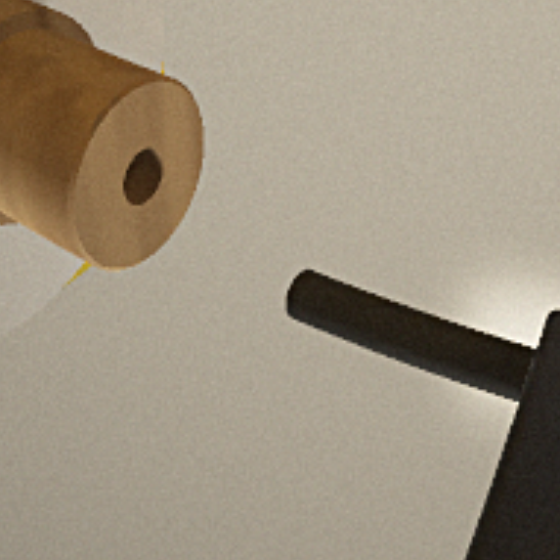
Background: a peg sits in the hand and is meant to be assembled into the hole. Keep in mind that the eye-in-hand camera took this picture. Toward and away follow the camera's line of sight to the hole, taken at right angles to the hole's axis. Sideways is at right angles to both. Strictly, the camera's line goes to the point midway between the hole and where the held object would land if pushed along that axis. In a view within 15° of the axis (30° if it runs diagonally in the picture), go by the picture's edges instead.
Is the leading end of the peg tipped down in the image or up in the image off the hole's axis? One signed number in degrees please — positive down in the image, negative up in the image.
0
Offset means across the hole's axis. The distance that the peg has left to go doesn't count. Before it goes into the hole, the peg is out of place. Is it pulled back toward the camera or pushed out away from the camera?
Pulled back
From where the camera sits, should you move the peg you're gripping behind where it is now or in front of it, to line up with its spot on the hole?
Behind
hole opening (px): x=143, y=176
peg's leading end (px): x=298, y=292
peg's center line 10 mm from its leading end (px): x=412, y=336
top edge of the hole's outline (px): x=155, y=149
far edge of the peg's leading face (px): x=308, y=296
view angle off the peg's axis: 66°
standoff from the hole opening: 20 mm
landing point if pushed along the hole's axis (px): x=107, y=204
